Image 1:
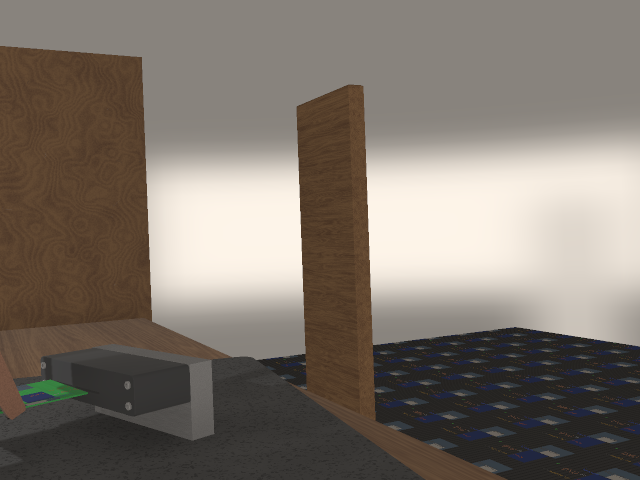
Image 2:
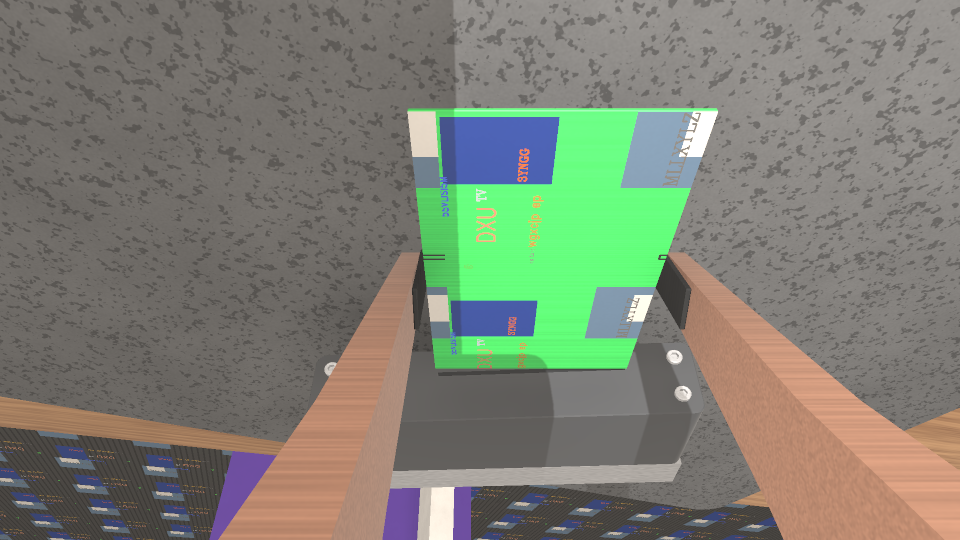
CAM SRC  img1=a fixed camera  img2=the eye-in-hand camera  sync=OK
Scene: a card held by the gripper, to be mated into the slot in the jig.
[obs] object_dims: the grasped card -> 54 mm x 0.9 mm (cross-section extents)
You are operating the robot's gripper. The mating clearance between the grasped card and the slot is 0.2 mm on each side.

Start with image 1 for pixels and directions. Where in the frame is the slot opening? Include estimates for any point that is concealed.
[76, 387]

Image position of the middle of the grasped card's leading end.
[68, 386]

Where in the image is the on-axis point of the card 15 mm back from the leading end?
[43, 391]

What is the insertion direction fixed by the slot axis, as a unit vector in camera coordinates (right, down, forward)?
[0.68, -0.03, 0.73]

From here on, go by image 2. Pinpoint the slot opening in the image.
[530, 371]

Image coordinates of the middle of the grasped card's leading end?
[530, 367]

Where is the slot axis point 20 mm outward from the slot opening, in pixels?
[530, 333]

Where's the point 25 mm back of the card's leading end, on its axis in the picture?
[537, 315]

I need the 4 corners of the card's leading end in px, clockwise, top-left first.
[440, 366], [621, 366], [621, 368], [440, 368]

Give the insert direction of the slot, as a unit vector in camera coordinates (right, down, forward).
[0.07, 0.62, 0.78]

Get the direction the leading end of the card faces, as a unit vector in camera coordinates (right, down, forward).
[0.00, 0.65, 0.76]

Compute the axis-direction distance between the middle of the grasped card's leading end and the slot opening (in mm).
5

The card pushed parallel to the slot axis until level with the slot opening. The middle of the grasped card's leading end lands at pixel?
[530, 376]

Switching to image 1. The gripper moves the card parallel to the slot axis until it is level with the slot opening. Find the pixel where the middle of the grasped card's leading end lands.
[76, 384]

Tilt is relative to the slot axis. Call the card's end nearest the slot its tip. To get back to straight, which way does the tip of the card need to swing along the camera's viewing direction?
Away from the camera

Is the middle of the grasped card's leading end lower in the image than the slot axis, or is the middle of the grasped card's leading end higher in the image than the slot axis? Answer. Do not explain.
higher

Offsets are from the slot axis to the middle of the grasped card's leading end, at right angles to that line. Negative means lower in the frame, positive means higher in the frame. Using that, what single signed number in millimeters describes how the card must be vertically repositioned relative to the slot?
-2 mm

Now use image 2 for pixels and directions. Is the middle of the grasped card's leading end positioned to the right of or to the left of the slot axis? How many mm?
0 mm
